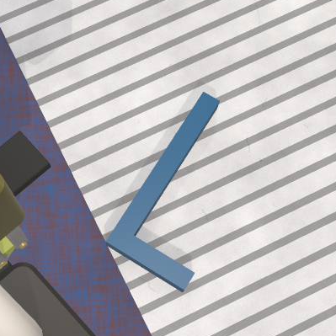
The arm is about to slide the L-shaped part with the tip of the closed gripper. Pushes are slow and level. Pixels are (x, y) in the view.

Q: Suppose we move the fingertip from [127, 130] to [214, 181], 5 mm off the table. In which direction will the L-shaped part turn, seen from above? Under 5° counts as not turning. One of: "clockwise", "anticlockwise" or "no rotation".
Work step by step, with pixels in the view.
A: In the view, it goes mostly right.
The center of mass is at [162, 196].
The push's line passes above the center of mass.
Pushing right, above the center of mass, turns it clockwise.
Answer: clockwise
